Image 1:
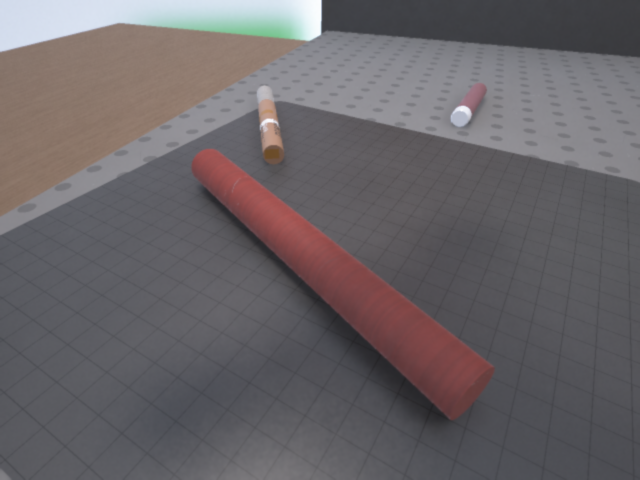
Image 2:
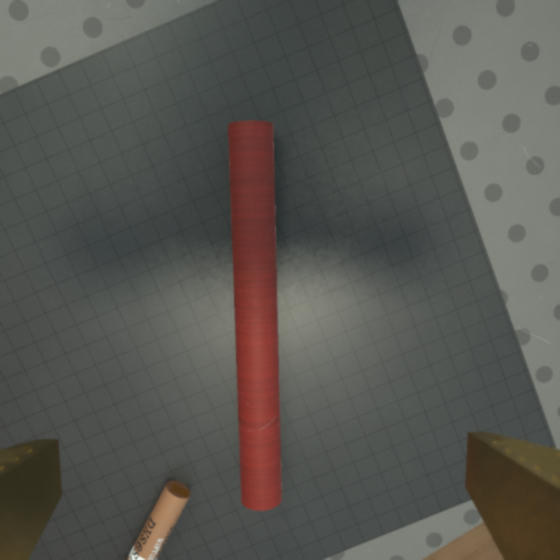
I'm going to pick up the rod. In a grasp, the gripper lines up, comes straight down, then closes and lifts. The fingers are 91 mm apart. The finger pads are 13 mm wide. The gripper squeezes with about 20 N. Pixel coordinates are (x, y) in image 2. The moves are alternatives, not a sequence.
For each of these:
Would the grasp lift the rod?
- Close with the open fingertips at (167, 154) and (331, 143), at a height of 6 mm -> Yes.
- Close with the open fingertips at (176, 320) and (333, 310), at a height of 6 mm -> Yes.
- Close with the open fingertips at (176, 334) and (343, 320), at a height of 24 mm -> No.
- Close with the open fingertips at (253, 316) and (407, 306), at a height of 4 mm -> No.
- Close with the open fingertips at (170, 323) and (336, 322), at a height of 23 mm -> No.
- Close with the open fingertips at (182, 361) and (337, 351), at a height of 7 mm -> Yes.
